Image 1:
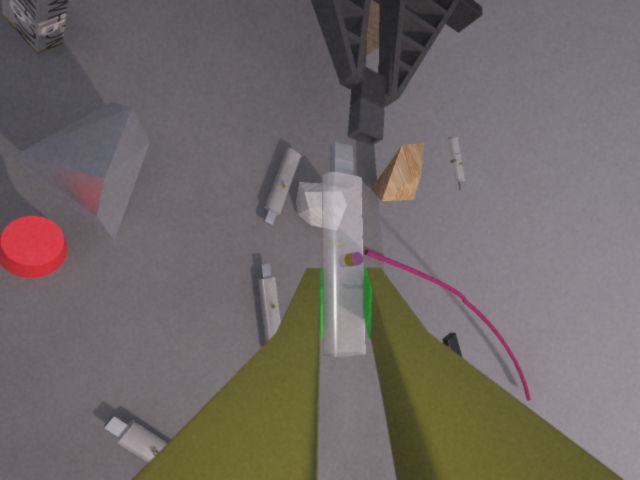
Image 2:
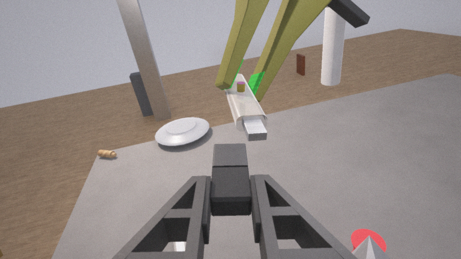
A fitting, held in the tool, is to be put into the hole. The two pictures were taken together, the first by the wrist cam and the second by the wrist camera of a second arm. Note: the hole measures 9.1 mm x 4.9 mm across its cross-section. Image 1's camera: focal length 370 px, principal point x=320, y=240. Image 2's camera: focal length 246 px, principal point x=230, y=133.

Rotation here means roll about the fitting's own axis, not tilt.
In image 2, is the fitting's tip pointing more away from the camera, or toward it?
toward

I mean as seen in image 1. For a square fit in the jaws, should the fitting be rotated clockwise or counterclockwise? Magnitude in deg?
counterclockwise, 31°

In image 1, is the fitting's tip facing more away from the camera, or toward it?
away

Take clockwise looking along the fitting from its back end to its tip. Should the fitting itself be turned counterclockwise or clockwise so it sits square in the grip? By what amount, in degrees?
counterclockwise, 31°
